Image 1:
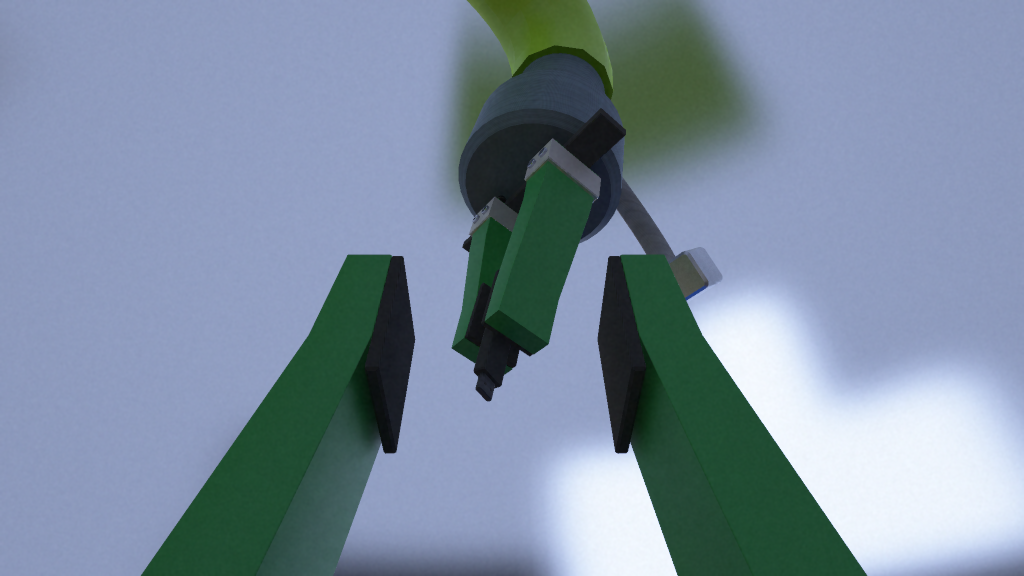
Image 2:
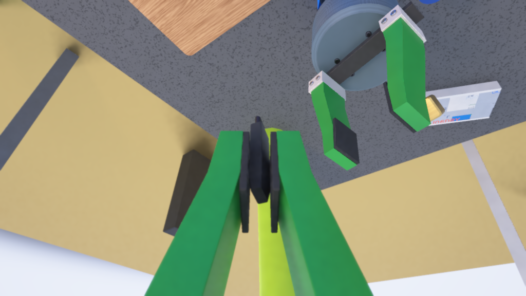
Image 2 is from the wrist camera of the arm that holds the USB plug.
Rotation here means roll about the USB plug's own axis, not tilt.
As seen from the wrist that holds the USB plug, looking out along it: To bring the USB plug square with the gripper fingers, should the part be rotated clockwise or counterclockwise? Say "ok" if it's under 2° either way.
Clockwise

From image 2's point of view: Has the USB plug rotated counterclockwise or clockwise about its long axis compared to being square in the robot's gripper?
Counterclockwise
